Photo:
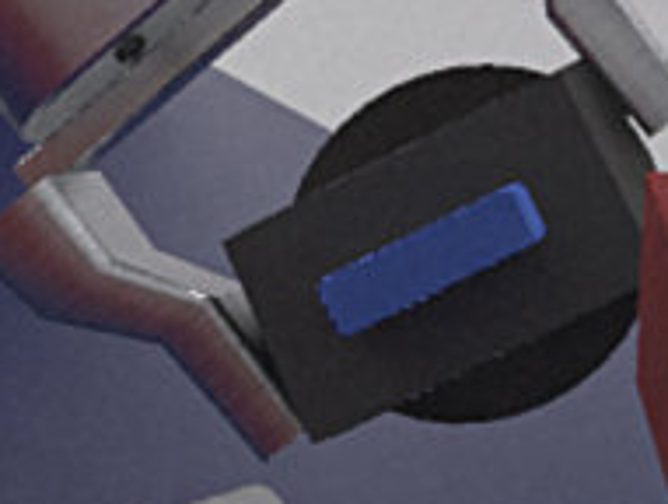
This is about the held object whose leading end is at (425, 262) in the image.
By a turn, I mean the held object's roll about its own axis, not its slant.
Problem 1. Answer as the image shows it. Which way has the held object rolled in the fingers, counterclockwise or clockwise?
clockwise
